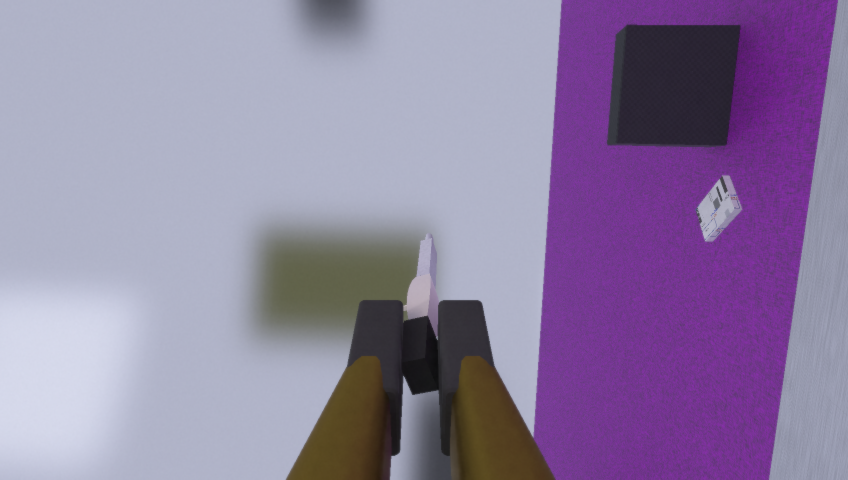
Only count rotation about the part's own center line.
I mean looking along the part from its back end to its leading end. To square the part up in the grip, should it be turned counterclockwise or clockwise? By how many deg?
18° clockwise
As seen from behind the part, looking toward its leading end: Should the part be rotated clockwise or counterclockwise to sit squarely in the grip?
clockwise
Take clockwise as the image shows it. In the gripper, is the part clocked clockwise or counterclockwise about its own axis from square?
counterclockwise
